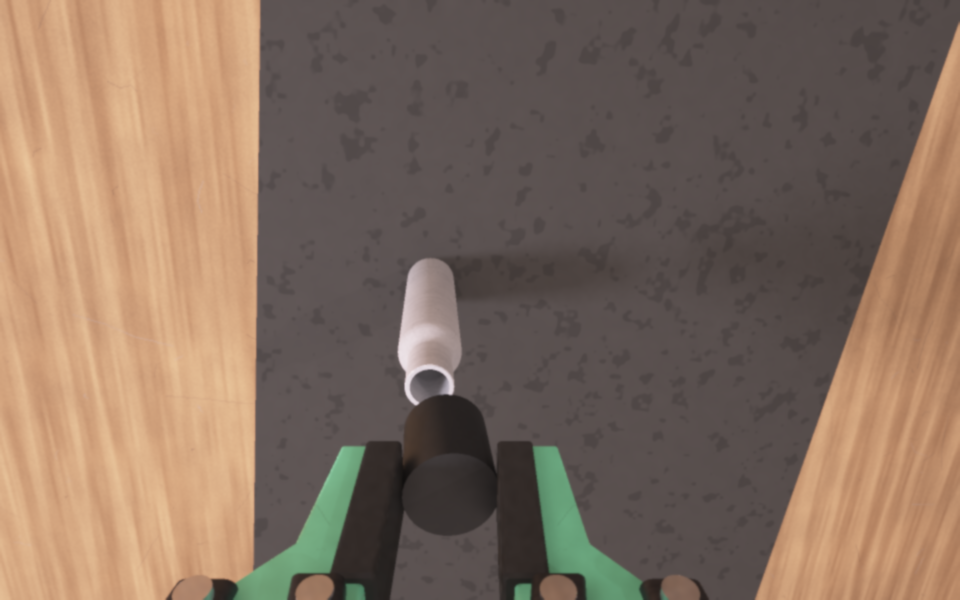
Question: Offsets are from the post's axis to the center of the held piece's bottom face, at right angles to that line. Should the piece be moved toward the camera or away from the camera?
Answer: away from the camera
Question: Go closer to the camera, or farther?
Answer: Farther.
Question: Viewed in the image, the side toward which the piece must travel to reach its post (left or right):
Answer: Left
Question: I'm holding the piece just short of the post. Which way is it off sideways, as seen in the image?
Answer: Right.
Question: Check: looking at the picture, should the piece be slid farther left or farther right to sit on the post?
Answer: Farther left
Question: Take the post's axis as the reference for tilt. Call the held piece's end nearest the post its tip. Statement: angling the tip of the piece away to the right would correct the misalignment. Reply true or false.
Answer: true
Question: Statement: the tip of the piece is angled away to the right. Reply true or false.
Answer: false
